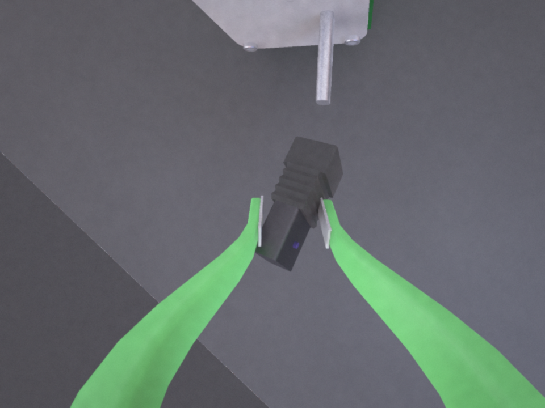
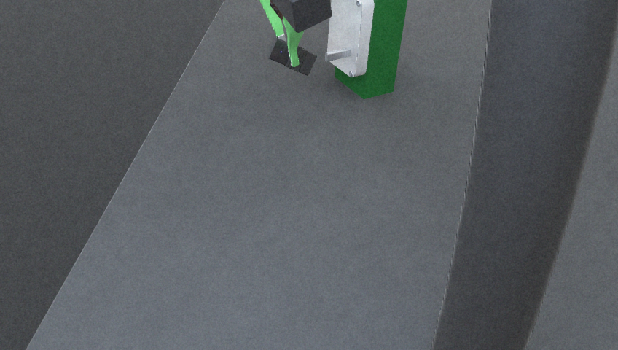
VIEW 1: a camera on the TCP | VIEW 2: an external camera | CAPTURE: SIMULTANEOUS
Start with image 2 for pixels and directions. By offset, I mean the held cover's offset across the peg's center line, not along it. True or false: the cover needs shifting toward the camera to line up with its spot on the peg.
True

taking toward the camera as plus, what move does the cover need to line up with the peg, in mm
+2.3 mm

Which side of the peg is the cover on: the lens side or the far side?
the far side

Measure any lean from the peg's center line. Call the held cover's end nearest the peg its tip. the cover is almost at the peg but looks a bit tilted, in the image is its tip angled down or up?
its tip is angled down.

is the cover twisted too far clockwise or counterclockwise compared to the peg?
counterclockwise

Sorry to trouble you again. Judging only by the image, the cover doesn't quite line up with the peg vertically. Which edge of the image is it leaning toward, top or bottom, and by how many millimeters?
Bottom, 3.5 mm

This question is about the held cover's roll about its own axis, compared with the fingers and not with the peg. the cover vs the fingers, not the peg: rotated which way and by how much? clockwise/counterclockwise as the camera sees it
counterclockwise, 20°

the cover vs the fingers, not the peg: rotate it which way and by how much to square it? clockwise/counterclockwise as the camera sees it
clockwise, 20°
